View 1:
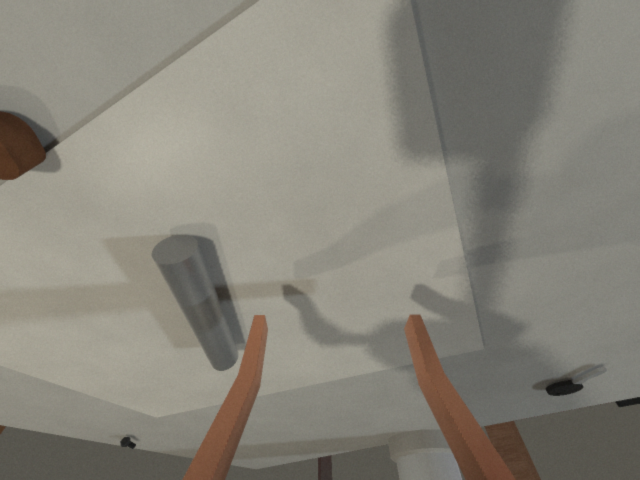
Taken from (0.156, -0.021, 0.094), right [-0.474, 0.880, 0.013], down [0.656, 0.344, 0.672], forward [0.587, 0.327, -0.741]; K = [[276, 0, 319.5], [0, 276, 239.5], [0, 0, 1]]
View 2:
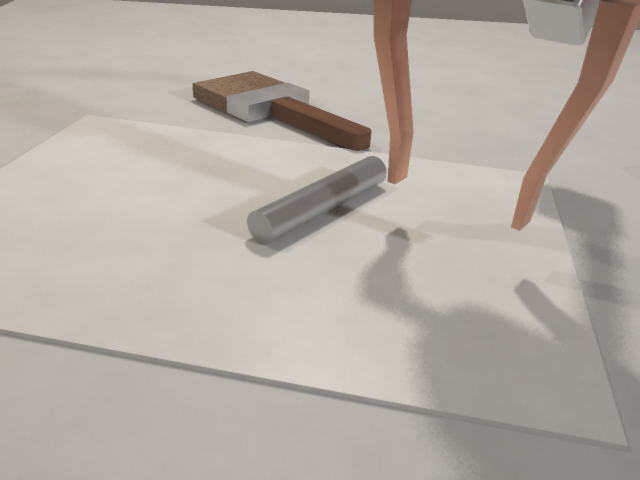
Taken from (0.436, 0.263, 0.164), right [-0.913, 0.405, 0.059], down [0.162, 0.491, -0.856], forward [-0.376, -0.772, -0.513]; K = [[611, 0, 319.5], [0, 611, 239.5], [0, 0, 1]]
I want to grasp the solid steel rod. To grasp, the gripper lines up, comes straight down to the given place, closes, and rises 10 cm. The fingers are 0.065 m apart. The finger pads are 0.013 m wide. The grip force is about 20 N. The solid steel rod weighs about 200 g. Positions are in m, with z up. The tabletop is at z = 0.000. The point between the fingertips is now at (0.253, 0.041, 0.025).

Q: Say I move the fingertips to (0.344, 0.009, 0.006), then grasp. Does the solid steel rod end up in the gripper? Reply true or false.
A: true

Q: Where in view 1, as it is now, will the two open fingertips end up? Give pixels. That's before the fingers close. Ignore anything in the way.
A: (177, 350) and (274, 349)
